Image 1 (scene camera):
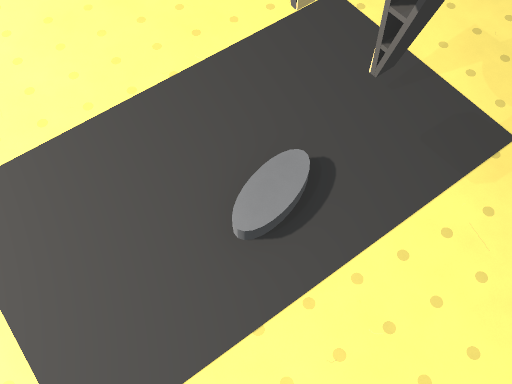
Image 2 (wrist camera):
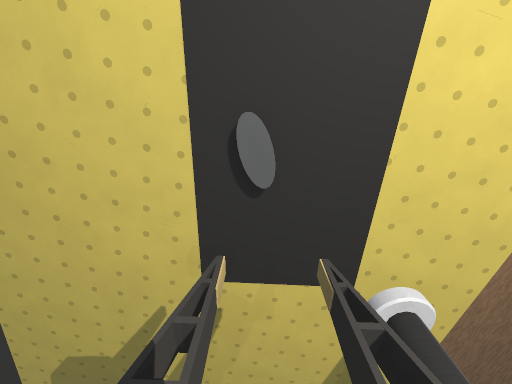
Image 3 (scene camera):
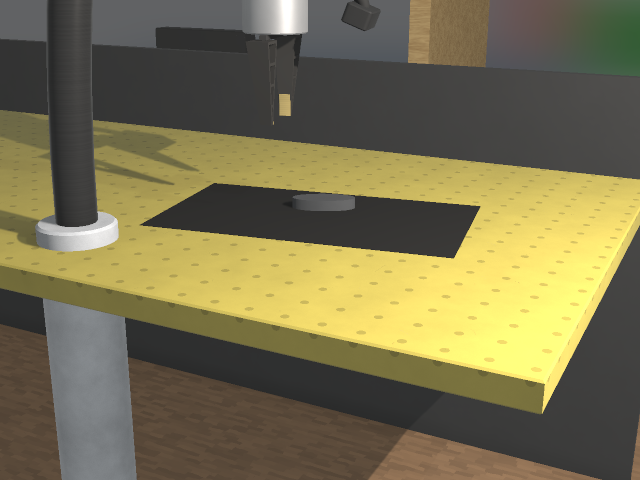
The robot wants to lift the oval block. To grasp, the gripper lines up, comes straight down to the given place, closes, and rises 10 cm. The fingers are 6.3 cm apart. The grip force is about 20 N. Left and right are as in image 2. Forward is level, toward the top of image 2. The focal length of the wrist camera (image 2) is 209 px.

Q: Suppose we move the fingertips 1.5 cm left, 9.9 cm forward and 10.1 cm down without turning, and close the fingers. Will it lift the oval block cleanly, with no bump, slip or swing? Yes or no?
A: No

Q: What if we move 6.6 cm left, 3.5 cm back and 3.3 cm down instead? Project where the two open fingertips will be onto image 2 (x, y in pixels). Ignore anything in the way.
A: [160, 269] and [230, 271]

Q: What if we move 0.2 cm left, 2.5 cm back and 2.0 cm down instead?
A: [228, 272] and [306, 275]
